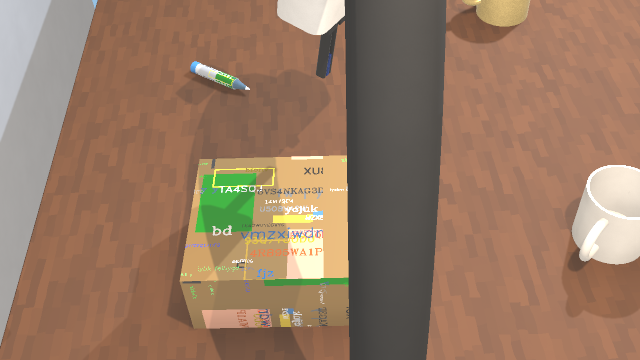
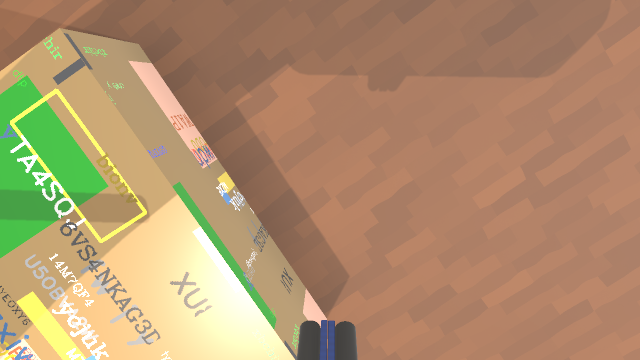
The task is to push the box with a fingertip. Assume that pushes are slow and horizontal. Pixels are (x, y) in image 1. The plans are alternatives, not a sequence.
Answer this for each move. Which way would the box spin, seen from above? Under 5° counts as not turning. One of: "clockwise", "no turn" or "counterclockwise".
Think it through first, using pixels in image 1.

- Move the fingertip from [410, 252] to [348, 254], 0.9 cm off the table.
Center of mass: [293, 238]
Looking along the push, its line passes 0.3 cm right of the center of mass.
That leaves almost no lever to turn it.
Answer: no turn

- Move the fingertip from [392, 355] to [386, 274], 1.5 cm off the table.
Center of mass: [293, 238]
Looking along the push, its line passes 10.0 cm right of the center of mass.
Pushing on the right turns it counterclockwise.
Answer: counterclockwise

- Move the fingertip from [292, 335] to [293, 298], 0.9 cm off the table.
Center of mass: [293, 238]
The line of the push goes through the center of mass.
That leaves almost no lever to turn it.
Answer: no turn

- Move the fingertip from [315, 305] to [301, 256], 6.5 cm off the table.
Center of mass: [293, 238]
The line of the push goes through the center of mass.
That leaves almost no lever to turn it.
Answer: no turn

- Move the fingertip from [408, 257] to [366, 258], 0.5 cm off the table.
Center of mass: [293, 238]
The line of the push goes through the center of mass.
That leaves almost no lever to turn it.
Answer: no turn
